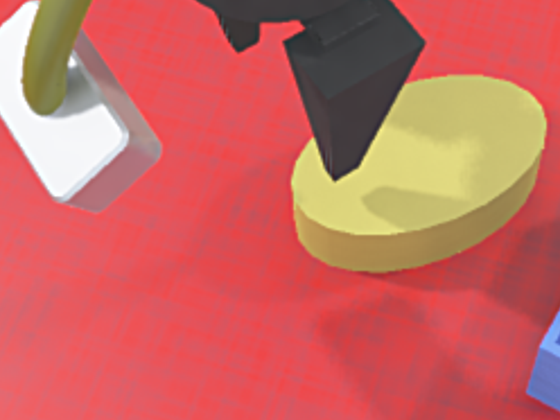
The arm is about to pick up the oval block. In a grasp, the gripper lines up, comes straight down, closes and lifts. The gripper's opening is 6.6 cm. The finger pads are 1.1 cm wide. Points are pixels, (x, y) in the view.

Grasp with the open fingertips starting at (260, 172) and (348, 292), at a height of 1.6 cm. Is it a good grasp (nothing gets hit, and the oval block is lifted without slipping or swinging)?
No
